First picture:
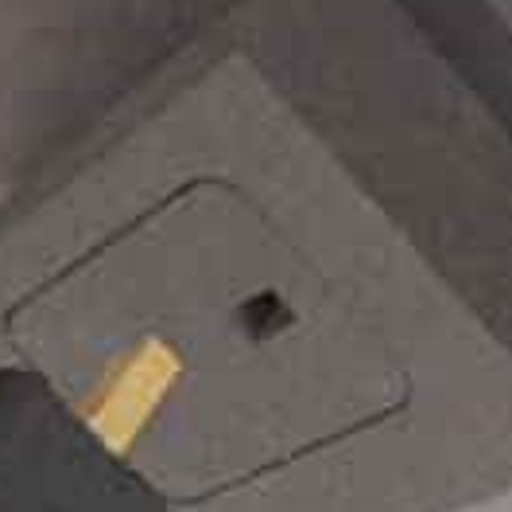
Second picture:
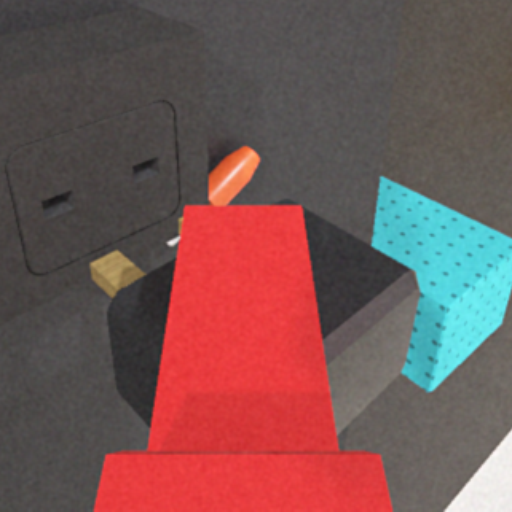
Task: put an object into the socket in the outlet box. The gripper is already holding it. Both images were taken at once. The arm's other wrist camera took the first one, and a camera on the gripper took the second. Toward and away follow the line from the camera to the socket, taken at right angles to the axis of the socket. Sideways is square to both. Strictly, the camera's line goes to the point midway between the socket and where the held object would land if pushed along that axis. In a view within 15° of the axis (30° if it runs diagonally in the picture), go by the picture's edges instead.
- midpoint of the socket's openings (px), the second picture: (104, 186)
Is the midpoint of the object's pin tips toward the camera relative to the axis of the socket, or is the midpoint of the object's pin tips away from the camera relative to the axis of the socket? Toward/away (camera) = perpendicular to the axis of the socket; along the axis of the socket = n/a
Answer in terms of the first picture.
toward
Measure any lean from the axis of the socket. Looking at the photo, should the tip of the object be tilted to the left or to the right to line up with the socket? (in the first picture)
To the left.
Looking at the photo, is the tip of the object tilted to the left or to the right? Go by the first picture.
To the right.
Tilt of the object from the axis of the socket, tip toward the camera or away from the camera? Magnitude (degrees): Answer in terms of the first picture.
toward, 1 degree
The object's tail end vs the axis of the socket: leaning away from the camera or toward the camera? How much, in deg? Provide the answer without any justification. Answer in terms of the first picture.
away, 1 degree
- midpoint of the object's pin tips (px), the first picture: (83, 396)
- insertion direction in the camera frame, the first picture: [0.48, -0.61, 0.63]
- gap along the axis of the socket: 0.0145 m
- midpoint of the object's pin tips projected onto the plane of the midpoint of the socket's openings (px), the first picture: (140, 314)
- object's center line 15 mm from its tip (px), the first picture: (12, 492)
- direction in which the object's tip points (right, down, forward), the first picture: [0.51, -0.61, 0.61]
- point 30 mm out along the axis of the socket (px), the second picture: (184, 249)
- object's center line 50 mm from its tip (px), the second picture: (329, 383)
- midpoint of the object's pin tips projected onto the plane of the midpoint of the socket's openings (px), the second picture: (113, 211)
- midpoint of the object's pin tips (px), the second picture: (148, 240)
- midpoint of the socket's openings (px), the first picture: (192, 357)
